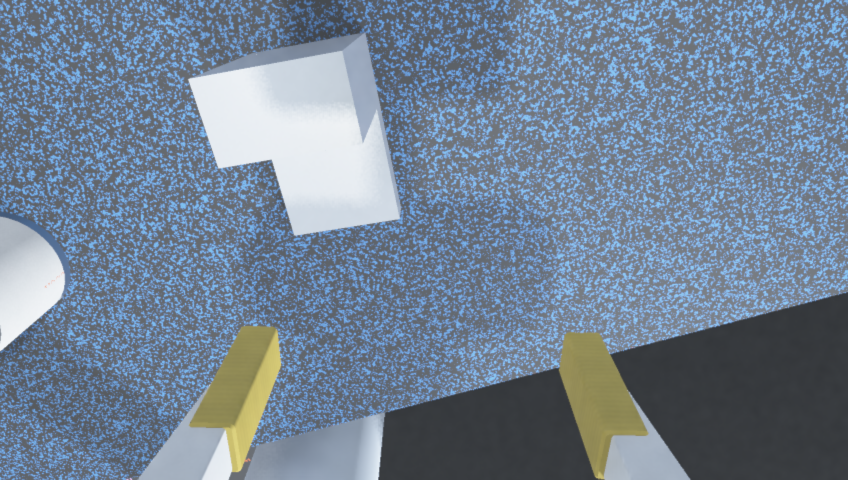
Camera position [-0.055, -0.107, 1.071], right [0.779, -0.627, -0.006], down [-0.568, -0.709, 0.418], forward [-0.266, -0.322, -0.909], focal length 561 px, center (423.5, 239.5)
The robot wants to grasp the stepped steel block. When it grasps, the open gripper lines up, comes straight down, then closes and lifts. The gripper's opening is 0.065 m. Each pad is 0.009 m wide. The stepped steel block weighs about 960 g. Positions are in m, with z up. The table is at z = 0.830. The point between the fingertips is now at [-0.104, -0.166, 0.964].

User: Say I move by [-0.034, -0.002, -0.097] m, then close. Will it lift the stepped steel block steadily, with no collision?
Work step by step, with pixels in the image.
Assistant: Open fingertips: [280, 252] and [441, 255]
Their height above the table: 0.037 m
Way in: clear.
Between the pads: nothing. They close 0.023 m short of it.
Answer: No.

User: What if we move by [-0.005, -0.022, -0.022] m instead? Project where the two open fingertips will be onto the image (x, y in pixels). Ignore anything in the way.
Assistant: [343, 360] and [573, 364]

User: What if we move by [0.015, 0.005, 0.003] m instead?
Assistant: [307, 304] and [609, 310]

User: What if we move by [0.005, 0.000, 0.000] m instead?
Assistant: [296, 333] and [580, 339]

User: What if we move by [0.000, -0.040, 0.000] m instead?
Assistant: [392, 449] and [647, 454]
